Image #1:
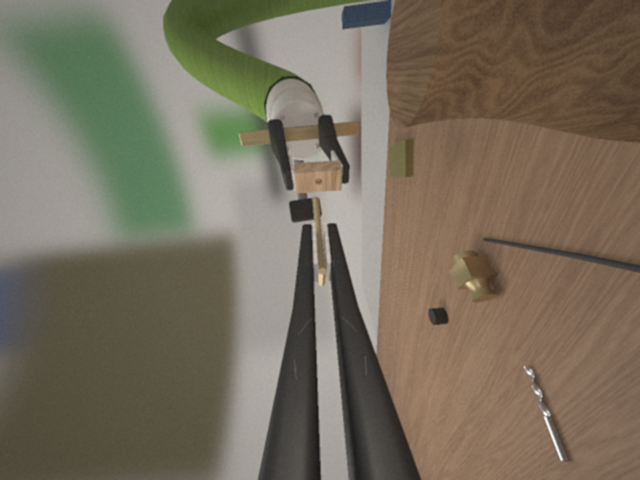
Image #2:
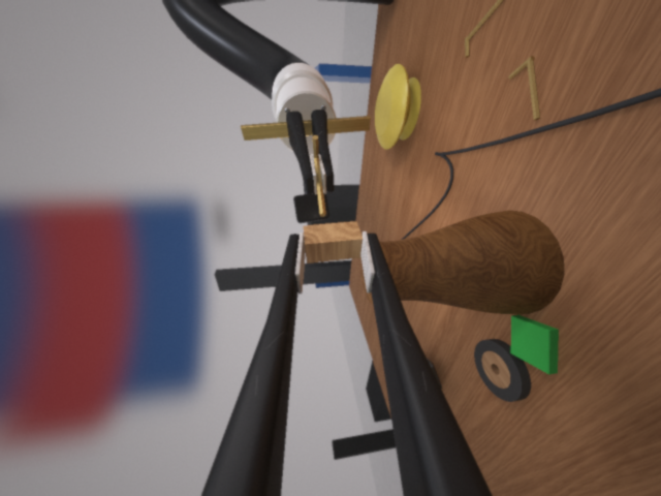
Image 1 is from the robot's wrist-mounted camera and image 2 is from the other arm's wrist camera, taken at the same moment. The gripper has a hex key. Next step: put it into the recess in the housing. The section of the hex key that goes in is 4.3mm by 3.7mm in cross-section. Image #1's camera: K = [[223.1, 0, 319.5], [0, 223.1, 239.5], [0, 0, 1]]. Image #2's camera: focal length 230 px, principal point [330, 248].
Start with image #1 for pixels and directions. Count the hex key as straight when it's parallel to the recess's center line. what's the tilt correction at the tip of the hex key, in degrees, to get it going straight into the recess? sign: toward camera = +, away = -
-20.0°
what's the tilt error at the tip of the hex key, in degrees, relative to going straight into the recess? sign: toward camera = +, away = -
+20.0°
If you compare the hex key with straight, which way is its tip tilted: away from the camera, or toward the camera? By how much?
Toward the camera, 20.0 degrees
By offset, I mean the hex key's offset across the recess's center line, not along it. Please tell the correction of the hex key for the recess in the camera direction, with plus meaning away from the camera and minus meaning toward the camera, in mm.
-4 mm
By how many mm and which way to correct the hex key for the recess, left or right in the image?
3 mm right
